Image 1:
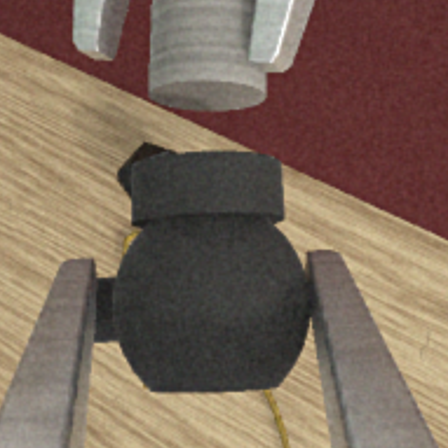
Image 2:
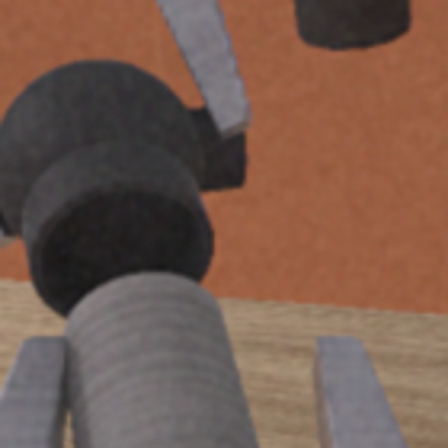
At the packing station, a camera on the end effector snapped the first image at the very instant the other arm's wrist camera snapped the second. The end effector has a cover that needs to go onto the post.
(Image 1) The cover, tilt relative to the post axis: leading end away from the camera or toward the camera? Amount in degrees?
0 degrees

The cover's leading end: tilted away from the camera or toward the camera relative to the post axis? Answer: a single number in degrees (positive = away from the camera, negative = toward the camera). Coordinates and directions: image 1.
0

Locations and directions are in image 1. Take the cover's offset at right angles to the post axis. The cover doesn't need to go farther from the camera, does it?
Yes, it does.

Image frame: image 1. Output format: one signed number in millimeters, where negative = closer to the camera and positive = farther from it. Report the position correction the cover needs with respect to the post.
2.1

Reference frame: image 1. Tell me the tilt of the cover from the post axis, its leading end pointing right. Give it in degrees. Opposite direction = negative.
-3

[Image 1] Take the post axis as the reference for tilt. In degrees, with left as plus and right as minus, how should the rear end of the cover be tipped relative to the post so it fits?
+3°
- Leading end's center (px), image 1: (206, 165)
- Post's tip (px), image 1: (207, 96)
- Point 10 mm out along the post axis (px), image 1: (206, 159)
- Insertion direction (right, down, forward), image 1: [0.02, -0.94, 0.33]
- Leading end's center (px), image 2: (123, 258)
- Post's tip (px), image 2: (143, 335)
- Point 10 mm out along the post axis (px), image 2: (132, 277)
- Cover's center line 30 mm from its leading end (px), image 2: (87, 124)
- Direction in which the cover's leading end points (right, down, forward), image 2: [0.22, 0.51, -0.83]
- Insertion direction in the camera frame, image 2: [0.17, 0.54, -0.83]
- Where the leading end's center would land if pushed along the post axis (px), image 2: (135, 324)
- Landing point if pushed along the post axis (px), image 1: (207, 93)
